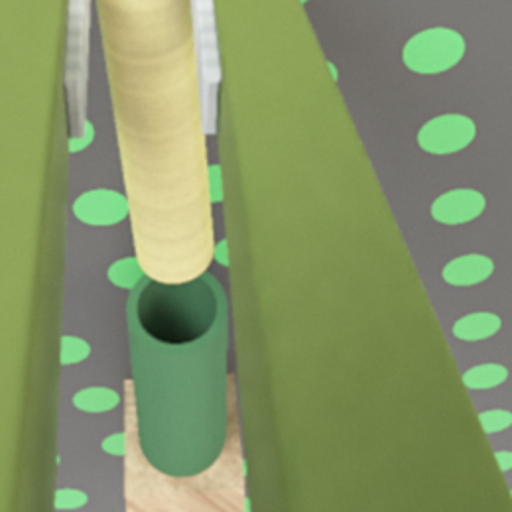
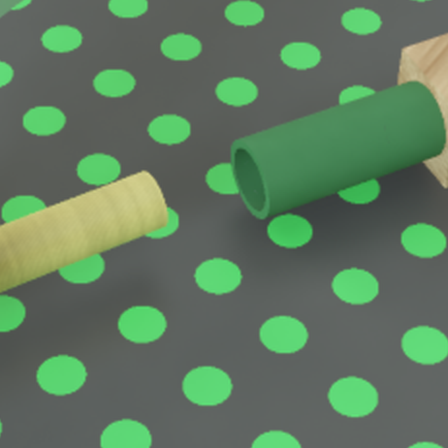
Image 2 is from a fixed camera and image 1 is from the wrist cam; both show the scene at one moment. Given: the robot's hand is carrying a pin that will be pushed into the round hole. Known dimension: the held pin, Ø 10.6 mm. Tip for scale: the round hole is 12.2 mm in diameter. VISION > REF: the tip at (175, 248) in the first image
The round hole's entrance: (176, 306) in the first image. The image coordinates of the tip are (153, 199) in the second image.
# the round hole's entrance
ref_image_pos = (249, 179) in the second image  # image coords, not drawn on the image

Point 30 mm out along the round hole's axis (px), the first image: (171, 178)
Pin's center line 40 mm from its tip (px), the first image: (149, 36)
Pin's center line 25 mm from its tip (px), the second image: (25, 249)
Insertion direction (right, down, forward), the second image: [0.89, -0.31, 0.34]
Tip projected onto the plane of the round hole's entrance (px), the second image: (250, 165)
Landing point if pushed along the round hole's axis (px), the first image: (178, 328)

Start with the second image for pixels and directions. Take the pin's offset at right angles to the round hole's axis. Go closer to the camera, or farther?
Farther.

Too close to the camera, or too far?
Too close.

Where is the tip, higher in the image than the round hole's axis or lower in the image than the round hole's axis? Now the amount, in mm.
Higher, 2.3 mm

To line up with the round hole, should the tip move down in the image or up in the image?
Down

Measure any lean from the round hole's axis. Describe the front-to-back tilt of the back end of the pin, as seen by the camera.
Leaning toward the camera

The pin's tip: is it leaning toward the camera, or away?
away

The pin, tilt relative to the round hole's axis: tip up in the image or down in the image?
Up

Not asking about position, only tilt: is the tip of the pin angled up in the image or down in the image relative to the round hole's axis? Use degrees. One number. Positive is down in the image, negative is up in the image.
-2.1
